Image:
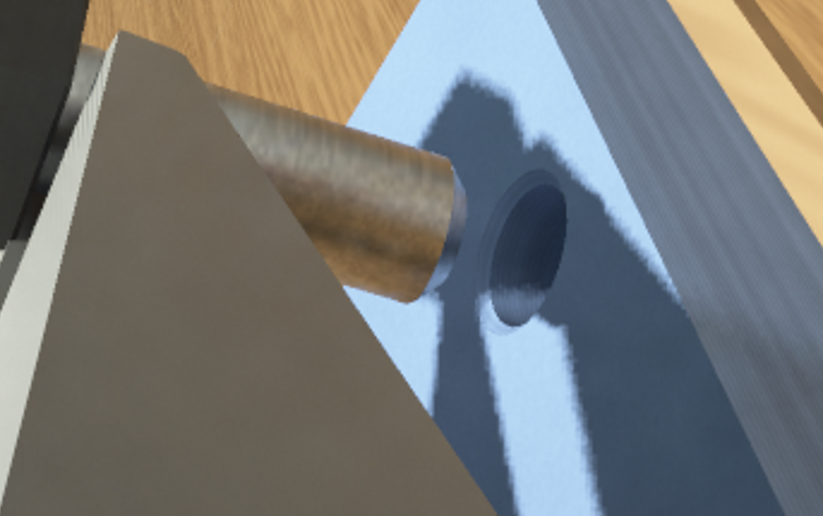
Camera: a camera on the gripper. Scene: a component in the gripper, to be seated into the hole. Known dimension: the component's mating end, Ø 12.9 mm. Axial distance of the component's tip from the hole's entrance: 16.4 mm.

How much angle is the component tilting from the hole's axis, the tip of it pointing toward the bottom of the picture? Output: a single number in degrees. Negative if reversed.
-3
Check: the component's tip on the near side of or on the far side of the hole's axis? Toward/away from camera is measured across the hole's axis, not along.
Near side
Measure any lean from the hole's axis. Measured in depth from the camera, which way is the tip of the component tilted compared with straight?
Toward the camera
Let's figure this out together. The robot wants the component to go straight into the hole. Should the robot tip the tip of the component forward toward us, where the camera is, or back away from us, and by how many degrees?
Back away from us, 8 degrees.
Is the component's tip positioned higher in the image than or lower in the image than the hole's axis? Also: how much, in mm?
1.0 mm lower
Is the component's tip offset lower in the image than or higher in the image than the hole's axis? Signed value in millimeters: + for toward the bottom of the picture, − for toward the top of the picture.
1.0
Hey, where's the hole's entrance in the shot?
[518, 250]
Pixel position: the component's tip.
[446, 236]
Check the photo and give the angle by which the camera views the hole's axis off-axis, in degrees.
62
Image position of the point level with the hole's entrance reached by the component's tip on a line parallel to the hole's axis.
[606, 294]
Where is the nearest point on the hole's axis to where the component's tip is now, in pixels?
[373, 197]
